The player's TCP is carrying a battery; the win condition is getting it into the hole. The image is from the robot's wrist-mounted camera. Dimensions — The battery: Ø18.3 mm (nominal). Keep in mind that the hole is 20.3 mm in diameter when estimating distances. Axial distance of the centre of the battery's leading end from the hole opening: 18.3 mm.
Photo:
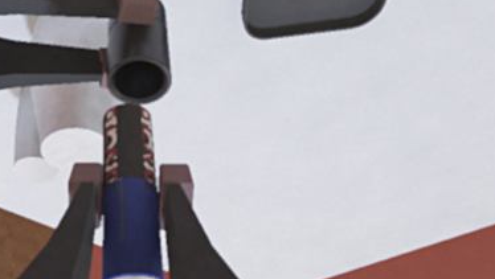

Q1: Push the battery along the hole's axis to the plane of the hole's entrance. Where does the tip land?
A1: (127, 85)
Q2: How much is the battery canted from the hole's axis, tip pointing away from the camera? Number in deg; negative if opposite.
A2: -1
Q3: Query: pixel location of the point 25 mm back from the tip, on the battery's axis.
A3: (129, 174)
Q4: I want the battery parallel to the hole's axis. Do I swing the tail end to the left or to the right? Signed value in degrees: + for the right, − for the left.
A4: -1
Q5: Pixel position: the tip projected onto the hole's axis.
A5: (140, 117)
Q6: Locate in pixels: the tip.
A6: (127, 119)
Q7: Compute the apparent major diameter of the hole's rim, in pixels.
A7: 51
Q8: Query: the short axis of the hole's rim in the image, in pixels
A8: 38
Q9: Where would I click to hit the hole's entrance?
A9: (139, 83)
